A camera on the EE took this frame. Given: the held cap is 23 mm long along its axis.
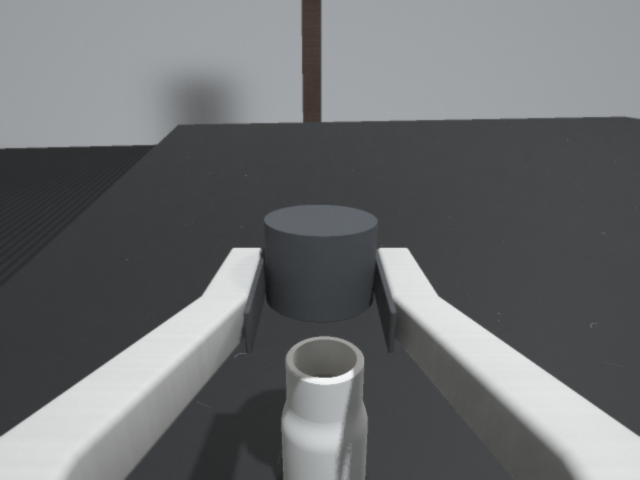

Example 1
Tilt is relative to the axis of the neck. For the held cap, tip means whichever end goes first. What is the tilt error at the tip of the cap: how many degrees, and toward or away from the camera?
2.6° toward the camera
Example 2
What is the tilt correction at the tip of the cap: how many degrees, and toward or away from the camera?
2.6° away from the camera
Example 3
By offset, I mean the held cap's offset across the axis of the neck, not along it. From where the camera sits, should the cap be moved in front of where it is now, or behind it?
behind
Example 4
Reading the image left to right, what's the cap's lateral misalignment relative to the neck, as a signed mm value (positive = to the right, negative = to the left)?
-2 mm
